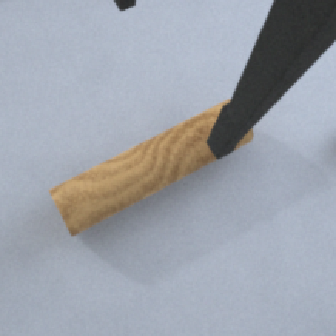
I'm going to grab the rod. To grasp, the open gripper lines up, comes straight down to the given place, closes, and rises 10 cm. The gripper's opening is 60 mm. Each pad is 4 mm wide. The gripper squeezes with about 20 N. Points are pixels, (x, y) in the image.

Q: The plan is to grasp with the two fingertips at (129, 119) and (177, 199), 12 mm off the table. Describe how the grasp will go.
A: It's held firmly, and lifts cleanly.
